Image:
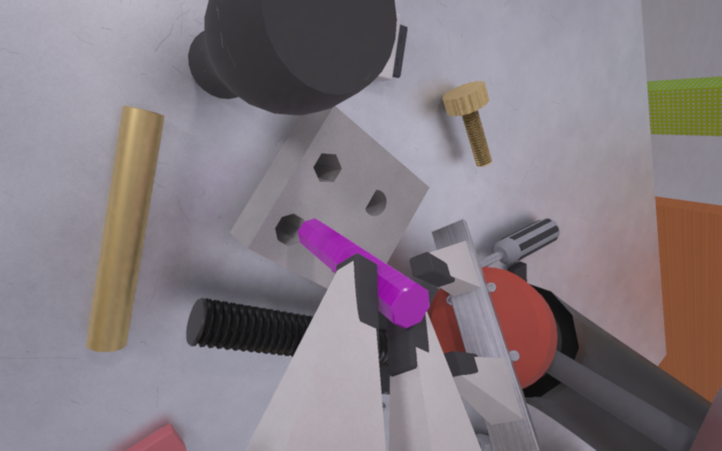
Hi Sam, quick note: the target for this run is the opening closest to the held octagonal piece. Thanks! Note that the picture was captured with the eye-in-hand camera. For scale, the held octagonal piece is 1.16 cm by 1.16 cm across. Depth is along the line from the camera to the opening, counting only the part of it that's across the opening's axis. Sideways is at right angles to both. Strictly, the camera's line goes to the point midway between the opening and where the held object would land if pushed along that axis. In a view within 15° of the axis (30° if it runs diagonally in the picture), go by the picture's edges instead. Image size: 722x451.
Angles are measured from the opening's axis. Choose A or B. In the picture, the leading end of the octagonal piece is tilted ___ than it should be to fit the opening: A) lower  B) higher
B
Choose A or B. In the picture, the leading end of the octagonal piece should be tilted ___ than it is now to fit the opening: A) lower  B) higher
A
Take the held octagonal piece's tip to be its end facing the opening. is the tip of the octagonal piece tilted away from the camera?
yes
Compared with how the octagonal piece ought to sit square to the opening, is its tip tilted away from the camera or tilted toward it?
Away from the camera
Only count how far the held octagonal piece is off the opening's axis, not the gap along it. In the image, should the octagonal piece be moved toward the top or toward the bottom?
Bottom
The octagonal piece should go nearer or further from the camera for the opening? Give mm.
Nearer, 2.8 mm.
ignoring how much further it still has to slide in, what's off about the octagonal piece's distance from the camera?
it's too far
